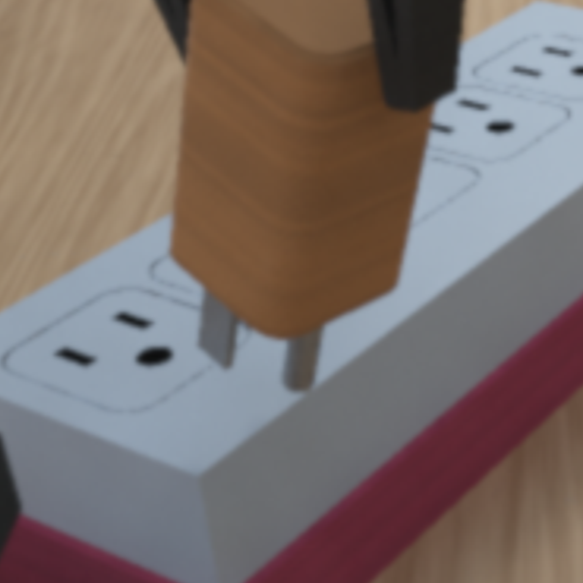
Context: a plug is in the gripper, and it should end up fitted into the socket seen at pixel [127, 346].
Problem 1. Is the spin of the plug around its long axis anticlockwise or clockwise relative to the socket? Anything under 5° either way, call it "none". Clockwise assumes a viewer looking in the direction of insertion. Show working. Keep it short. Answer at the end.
Across its leading end, its midline runs from [235, 330] to [308, 393]
Matched to the socket, that would run from [229, 333] to [314, 389]
So it's rolled about 9° clockwise
=> Clockwise

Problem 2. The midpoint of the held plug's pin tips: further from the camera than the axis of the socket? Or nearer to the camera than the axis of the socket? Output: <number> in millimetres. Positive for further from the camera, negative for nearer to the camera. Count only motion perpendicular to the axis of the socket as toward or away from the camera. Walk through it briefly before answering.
Leading end at [271, 361], socket at [127, 346]
Gap along the axis ≈ 9.0 mm
Pushed straight in, it lands at [278, 411]
Its miss has a component of 89.5 px nearer to the camera
Scale that way ≈ 3.4 px/mm
Offset = 89.5 / 3.4 = 26.3 mm
=> -26.3

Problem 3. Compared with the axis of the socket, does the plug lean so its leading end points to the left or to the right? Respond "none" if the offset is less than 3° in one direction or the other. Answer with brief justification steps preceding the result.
Leading end at [271, 361]
50 mm back along its center line: [313, 79]
If it were straight, that would be at [223, 43]
The difference has a component of 78.5 px to the right
At about 7.77 px/mm, that's 78.5 / 7.77 = 10.1 mm
Its back end leans asin(10.1 / 50) = 12° that way, so its leading end points to the left
=> Left

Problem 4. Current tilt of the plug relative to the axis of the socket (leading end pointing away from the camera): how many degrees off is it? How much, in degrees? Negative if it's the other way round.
13

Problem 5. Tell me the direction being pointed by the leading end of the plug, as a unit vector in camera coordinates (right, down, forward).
[-0.24, 0.73, 0.64]

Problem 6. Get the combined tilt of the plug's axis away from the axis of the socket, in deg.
17
